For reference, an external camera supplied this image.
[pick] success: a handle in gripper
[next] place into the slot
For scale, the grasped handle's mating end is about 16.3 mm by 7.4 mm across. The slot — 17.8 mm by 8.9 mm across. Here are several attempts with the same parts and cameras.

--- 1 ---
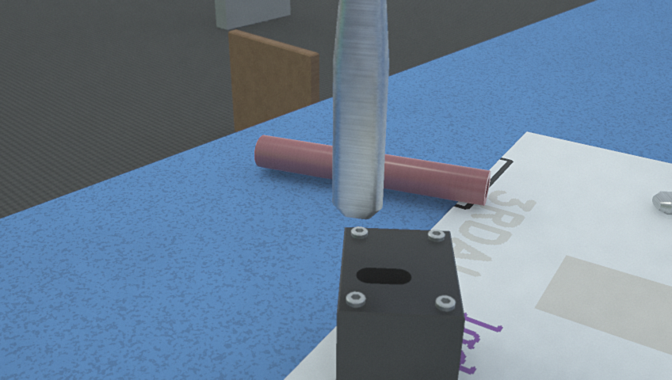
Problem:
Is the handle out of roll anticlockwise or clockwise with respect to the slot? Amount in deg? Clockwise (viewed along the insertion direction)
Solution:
Clockwise, 11 deg
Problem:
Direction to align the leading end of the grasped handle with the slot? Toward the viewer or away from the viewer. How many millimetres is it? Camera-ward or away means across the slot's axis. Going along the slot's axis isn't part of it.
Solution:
Toward, 10 mm
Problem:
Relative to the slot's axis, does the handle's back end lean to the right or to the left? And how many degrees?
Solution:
0 deg
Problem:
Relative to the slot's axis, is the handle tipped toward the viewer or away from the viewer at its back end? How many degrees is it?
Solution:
0 deg

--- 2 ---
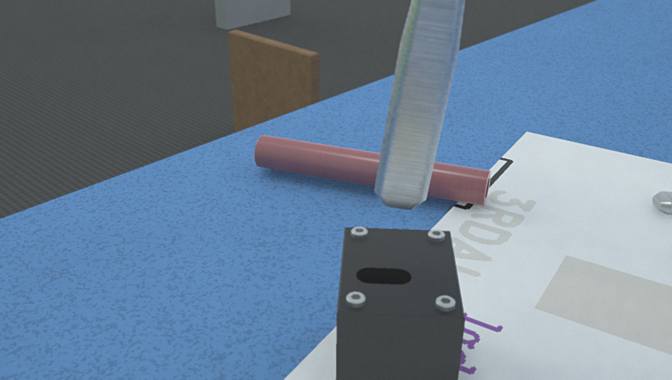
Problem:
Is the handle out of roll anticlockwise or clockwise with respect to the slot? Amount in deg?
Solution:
Clockwise, 2 deg
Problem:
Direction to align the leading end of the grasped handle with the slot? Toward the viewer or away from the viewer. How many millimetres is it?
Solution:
Toward, 5 mm
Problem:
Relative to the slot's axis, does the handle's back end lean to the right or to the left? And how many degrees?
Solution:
Right, 7 deg
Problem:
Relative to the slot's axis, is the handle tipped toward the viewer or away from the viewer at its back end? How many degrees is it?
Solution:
Away, 1 deg

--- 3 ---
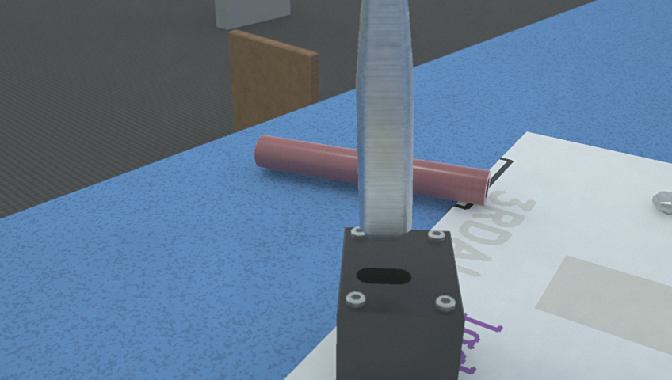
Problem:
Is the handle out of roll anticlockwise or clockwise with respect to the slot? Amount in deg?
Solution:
Clockwise, 2 deg
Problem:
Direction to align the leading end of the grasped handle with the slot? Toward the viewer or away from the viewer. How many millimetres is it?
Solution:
Toward, 2 mm
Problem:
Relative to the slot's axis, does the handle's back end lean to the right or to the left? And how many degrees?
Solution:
Left, 3 deg
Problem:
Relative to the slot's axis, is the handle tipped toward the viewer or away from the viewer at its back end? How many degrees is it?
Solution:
0 deg
